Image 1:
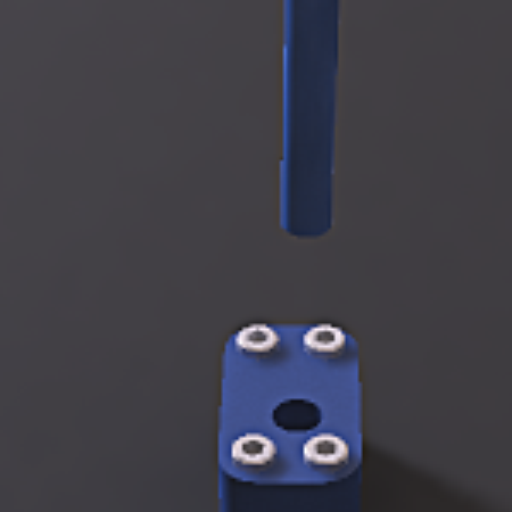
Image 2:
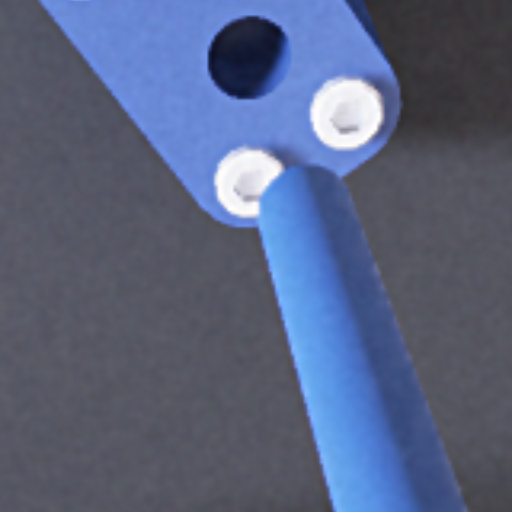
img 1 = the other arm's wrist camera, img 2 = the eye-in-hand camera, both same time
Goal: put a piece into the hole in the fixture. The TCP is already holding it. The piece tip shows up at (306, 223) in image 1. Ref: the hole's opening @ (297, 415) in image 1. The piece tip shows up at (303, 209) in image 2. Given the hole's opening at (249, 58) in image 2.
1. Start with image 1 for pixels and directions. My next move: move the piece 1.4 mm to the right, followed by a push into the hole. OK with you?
No. That move goes the wrong way. Shift the piece 1.4 mm to the left. Then guide it straight in.
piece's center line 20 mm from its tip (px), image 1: (309, 107)
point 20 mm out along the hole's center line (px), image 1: (297, 315)
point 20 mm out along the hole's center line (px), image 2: (269, 139)
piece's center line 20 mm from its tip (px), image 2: (340, 324)
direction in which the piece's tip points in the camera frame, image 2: [-0.02, -0.60, 0.80]
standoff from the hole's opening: 37.1 mm
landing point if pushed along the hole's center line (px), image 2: (260, 47)
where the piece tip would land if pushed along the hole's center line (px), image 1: (306, 414)
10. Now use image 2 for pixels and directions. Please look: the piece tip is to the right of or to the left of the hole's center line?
right
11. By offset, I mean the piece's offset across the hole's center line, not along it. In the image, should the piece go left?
Yes
